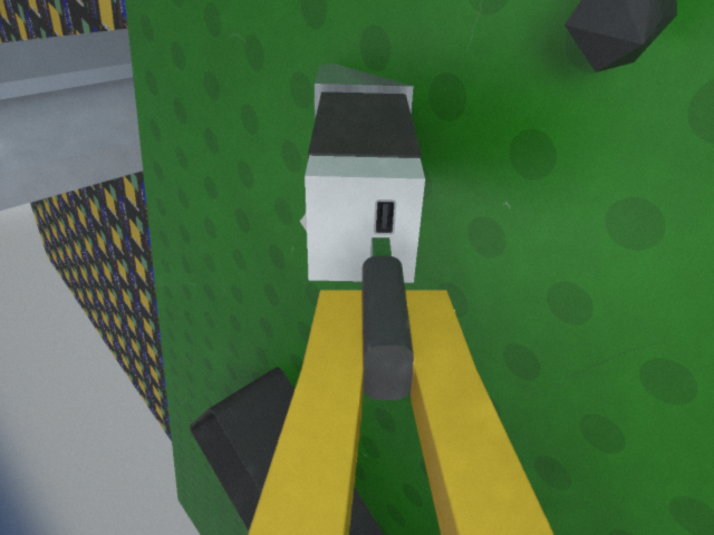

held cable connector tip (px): (379, 254)
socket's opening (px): (384, 217)
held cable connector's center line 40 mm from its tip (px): (387, 367)
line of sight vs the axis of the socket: 29 degrees
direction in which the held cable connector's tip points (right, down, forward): [0.00, -0.58, 0.82]
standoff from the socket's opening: 23.1 mm
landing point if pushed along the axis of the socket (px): (377, 211)
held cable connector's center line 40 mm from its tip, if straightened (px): (386, 367)
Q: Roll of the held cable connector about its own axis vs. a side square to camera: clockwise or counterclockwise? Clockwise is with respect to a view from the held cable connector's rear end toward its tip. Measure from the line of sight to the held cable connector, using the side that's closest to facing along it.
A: clockwise
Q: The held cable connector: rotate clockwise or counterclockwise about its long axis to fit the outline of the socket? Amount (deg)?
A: clockwise, 1 degree
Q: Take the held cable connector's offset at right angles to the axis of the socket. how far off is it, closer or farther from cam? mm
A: closer, 2.3 mm
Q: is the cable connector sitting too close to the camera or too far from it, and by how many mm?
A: too close to the camera, 2.3 mm
